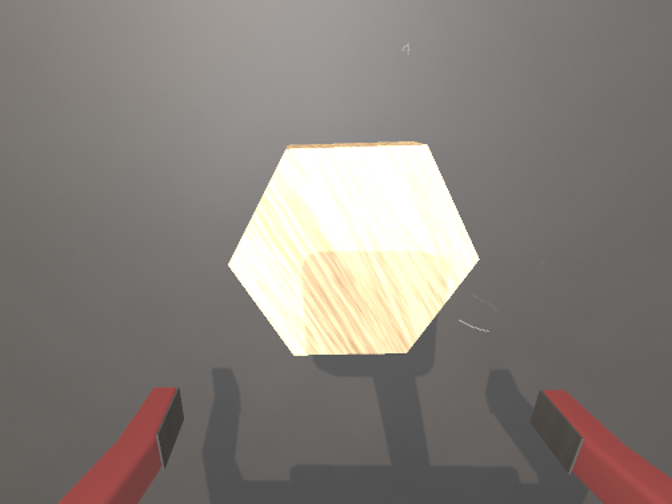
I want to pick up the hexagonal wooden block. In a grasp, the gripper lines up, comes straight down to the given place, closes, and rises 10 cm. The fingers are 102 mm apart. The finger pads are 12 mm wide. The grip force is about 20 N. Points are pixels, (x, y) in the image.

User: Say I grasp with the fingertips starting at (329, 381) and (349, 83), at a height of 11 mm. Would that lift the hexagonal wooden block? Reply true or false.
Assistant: true
